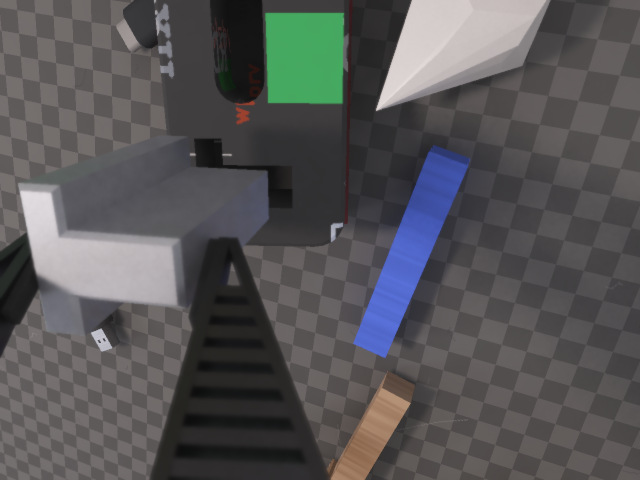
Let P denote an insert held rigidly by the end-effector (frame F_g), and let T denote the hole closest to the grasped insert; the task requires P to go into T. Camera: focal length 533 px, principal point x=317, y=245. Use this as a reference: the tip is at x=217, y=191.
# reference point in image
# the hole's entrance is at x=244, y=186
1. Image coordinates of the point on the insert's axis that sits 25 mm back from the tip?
x=181, y=216
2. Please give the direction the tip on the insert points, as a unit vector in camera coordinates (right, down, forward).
[0.19, -0.35, 0.92]
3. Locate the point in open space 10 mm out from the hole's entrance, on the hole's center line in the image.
x=239, y=194
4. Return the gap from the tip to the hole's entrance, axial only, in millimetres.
23 mm
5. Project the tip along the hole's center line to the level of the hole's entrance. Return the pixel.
x=233, y=173
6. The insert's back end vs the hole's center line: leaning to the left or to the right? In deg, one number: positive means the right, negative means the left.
-8.0
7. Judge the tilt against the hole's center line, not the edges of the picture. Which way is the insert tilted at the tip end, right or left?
Right
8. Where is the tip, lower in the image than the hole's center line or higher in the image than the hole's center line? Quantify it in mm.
Higher, 4 mm
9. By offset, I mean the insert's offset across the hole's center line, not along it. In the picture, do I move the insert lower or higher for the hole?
Move it lower in the picture.
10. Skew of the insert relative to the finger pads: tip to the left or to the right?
Right
